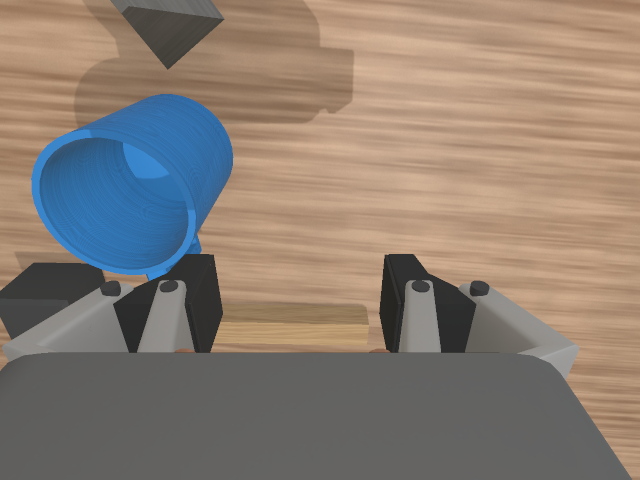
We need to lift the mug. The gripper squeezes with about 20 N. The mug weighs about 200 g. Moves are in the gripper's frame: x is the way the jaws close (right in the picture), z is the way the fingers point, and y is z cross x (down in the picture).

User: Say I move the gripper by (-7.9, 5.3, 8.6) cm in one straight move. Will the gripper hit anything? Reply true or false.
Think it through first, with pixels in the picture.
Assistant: Path of the gripper's tip: (300, 285) to (174, 272)
Height above the table: 15.3 cm to 6.7 cm
After 9.5 cm, a finger hits the mug at (143, 274).
Answer: true

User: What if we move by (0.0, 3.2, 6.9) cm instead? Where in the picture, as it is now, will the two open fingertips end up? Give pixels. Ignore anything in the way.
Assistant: (257, 255) and (358, 255)

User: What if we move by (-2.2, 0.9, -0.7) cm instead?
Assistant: (147, 322) and (312, 322)

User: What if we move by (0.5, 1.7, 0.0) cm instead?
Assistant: (238, 326) and (391, 326)

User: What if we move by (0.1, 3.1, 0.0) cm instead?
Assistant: (234, 356) and (378, 356)
